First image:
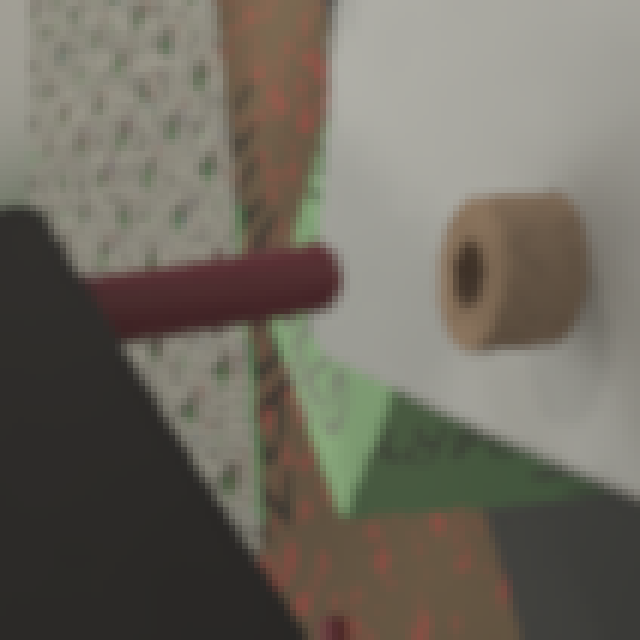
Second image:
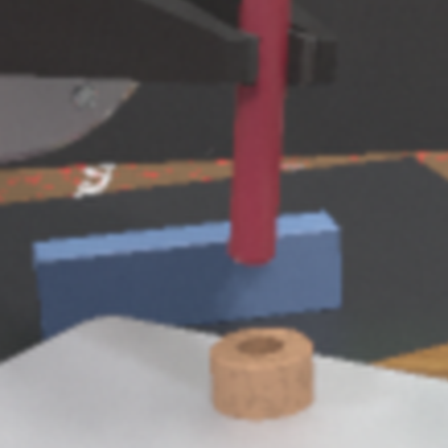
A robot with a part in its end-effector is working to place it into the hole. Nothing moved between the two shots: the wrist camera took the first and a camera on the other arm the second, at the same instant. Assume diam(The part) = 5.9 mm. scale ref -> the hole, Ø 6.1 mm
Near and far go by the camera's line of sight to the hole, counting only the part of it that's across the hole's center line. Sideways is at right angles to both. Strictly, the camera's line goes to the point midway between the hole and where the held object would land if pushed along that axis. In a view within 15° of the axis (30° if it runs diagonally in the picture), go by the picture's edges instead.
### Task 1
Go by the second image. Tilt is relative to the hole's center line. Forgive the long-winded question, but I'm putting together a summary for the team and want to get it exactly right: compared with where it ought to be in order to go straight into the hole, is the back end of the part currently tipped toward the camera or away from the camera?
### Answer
Away

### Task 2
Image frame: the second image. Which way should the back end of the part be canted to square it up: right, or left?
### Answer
It should be canted left.

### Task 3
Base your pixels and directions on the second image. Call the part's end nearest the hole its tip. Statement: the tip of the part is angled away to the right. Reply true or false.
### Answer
false
